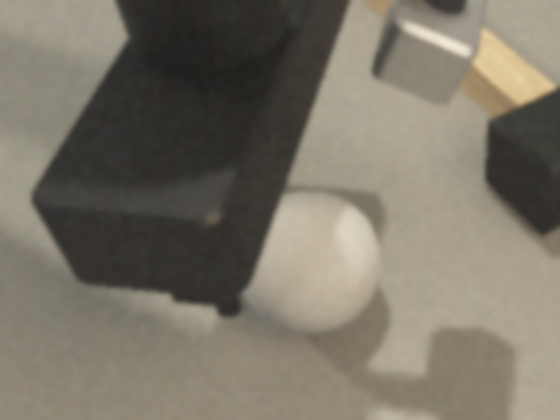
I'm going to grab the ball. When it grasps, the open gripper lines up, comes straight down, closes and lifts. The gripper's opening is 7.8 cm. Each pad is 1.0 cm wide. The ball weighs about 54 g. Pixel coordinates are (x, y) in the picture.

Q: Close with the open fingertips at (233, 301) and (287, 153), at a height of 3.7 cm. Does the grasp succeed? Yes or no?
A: No
